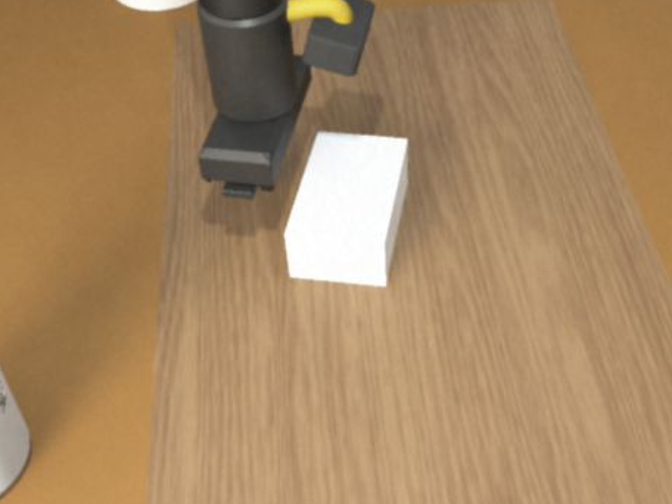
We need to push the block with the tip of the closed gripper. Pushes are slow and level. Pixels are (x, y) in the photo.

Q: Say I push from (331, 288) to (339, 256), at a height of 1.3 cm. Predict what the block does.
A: It slides along with almost no turn.
